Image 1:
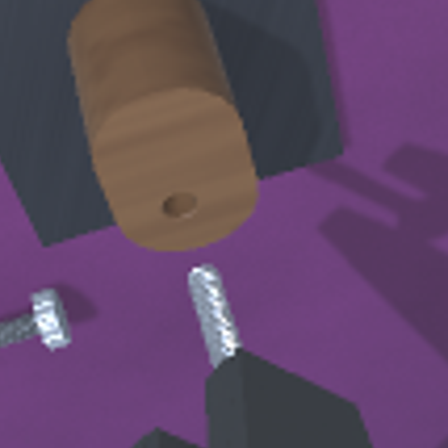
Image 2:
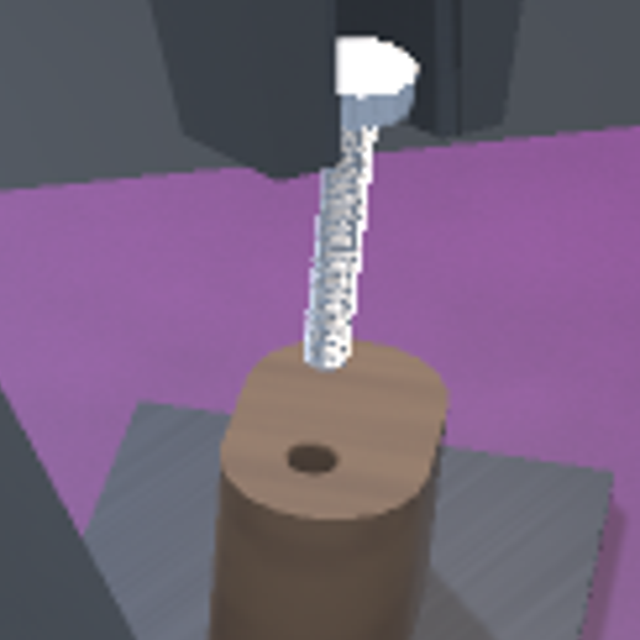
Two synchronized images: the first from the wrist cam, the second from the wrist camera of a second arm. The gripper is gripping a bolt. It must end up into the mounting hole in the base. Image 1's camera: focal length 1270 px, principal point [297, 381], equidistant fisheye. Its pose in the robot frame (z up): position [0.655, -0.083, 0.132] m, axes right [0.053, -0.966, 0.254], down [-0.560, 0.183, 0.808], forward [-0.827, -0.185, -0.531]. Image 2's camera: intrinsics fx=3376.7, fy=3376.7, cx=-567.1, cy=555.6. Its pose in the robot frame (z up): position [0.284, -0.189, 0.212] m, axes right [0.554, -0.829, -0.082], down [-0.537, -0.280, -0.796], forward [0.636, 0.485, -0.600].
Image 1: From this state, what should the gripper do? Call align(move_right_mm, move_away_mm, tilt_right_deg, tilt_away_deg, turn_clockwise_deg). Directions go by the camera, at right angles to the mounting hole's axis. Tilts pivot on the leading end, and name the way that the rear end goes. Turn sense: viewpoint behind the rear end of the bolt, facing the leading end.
align(-0.4, -0.4, -1, -1, 0)
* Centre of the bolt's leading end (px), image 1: [202, 275]
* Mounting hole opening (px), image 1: [180, 206]
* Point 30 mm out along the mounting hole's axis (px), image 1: [233, 397]
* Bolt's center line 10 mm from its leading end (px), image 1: [222, 339]
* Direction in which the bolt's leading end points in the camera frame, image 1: [-0.28, -0.81, 0.51]
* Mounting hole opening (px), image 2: [312, 458]
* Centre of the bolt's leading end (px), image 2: [325, 358]
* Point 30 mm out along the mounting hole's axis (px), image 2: [338, 178]
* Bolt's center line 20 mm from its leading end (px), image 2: [346, 170]
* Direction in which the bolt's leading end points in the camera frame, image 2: [0.07, 0.78, 0.62]
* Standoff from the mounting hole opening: 11.5 mm
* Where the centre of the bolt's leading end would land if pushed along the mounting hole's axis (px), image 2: [315, 461]
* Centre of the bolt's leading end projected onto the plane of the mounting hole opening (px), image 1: [183, 207]
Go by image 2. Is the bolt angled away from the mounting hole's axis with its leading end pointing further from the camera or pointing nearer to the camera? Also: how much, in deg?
1° further
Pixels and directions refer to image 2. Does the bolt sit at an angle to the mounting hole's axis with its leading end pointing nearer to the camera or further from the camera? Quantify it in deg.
1° further
